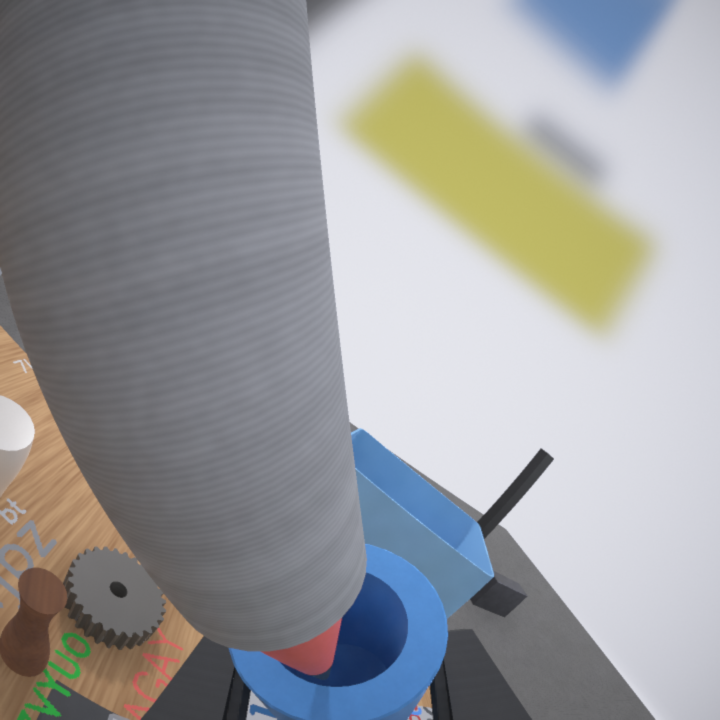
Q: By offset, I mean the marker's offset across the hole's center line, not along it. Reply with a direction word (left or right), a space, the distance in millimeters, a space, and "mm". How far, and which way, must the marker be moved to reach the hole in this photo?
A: right 3.1 mm
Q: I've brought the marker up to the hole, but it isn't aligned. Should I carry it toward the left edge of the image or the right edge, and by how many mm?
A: The right edge, 3.1 mm
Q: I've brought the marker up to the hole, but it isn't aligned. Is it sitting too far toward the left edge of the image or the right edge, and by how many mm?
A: The left edge, 3.1 mm
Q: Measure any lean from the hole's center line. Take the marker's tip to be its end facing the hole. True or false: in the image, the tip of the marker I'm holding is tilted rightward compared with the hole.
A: True
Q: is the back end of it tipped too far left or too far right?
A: left
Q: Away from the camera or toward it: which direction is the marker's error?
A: Toward the camera.
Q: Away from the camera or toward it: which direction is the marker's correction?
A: Away from the camera.
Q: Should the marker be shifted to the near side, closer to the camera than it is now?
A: No
